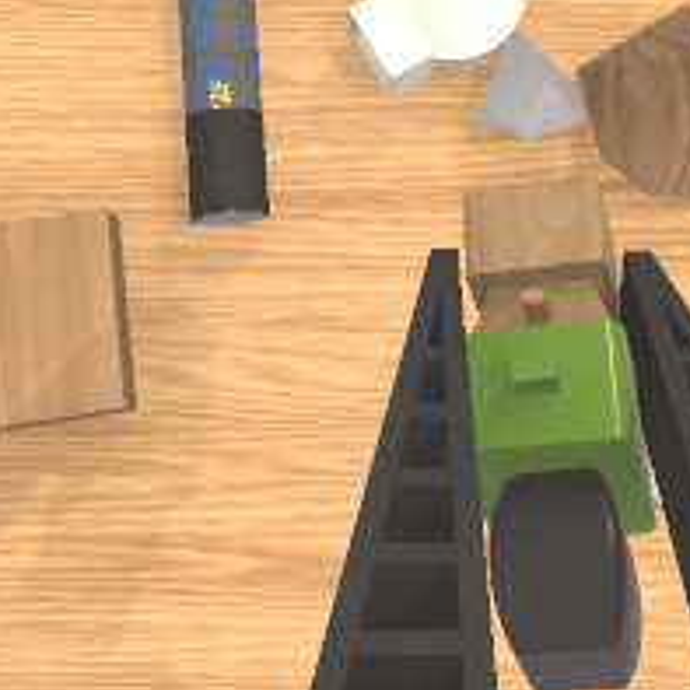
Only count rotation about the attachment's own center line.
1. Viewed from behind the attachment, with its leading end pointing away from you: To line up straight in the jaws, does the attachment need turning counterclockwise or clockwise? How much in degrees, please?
Clockwise, 14°
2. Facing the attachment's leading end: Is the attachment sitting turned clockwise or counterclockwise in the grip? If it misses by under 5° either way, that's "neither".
Clockwise
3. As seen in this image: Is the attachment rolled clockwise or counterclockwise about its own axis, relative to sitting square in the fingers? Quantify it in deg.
Counterclockwise, 14°
